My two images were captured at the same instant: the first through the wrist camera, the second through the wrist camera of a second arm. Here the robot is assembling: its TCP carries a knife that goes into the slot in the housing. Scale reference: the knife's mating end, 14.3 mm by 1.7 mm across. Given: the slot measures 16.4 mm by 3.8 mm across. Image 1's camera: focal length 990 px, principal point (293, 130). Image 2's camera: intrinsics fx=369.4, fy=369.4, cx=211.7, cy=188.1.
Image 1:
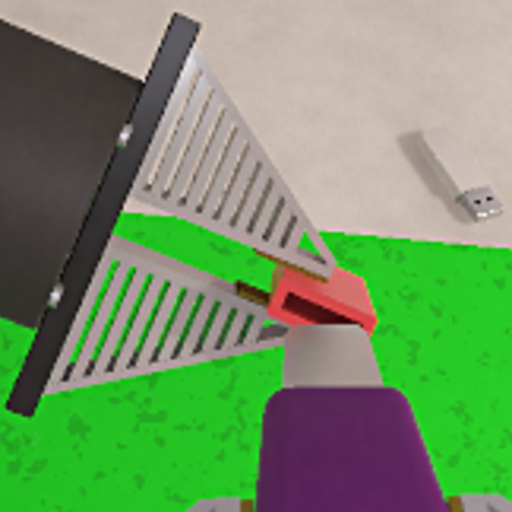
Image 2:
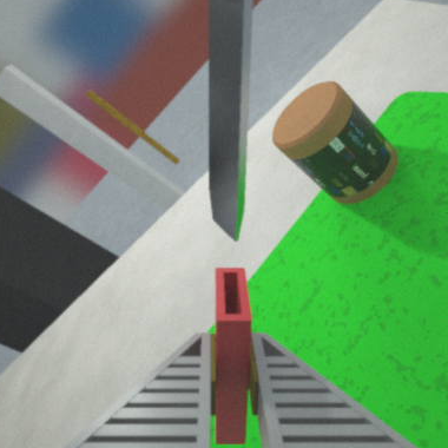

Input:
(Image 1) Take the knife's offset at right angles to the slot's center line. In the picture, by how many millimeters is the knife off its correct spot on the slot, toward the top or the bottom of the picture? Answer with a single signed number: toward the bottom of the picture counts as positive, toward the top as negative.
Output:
-2 mm
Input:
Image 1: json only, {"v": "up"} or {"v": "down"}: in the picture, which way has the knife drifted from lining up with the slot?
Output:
{"v": "up"}
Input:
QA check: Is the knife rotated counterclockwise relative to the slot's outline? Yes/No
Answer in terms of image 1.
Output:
Yes
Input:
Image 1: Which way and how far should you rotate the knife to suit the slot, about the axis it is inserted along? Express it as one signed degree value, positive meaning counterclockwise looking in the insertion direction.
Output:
-24.7°
